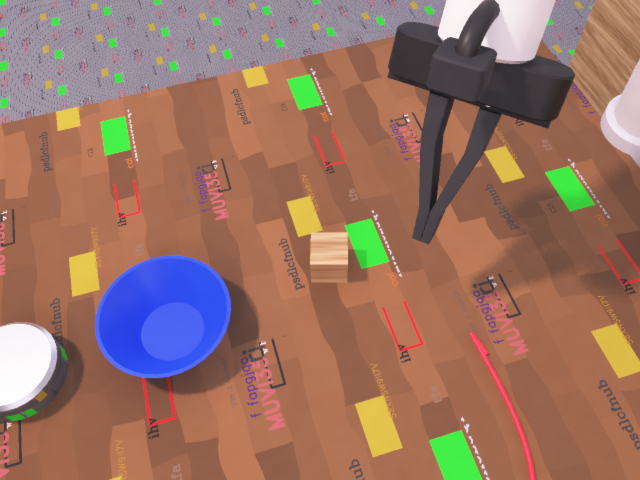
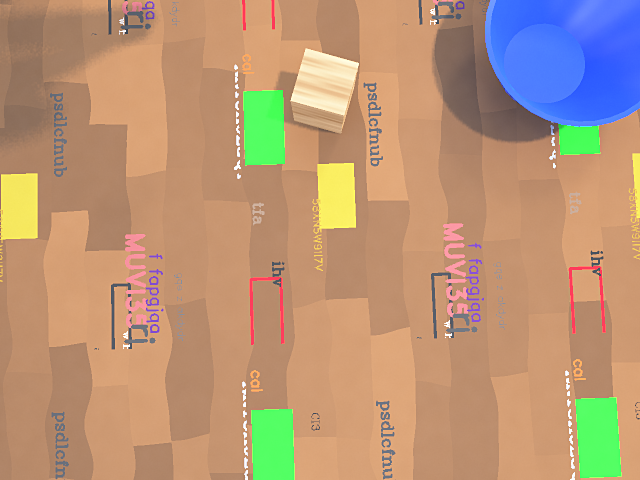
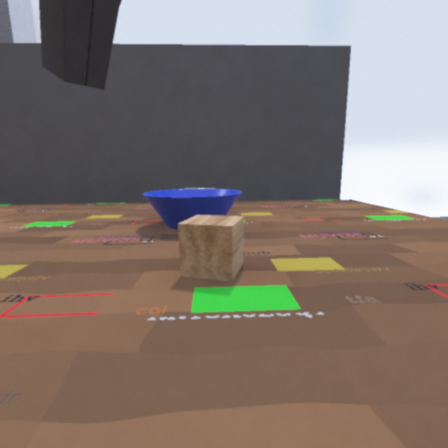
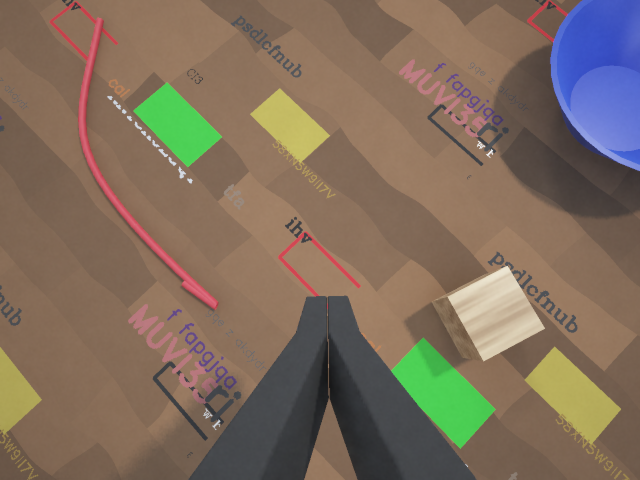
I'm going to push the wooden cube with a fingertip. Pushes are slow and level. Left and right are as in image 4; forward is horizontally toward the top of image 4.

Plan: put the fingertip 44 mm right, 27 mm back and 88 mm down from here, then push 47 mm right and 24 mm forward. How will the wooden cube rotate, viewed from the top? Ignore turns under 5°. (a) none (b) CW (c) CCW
c
